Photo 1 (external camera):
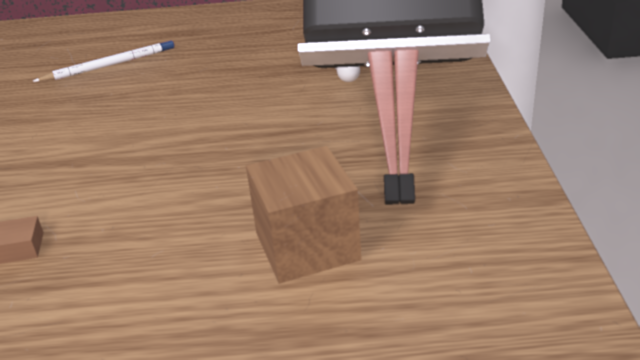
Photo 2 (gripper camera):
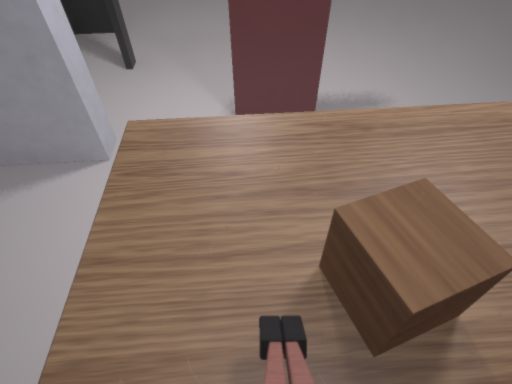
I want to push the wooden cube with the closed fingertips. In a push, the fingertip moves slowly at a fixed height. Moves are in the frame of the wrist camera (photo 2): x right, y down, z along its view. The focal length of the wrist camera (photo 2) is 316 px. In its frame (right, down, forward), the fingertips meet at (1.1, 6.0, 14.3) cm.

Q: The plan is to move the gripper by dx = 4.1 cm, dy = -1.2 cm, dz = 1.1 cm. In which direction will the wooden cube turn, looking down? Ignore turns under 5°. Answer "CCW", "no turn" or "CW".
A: no turn

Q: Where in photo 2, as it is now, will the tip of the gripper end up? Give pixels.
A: (363, 289)

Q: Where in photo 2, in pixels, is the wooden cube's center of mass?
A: (400, 265)

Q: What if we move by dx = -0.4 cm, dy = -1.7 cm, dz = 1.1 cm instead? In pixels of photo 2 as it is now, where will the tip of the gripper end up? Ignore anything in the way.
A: (270, 280)

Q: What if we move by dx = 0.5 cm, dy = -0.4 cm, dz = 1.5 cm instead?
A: (287, 304)

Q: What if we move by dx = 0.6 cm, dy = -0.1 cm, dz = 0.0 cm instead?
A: (293, 323)
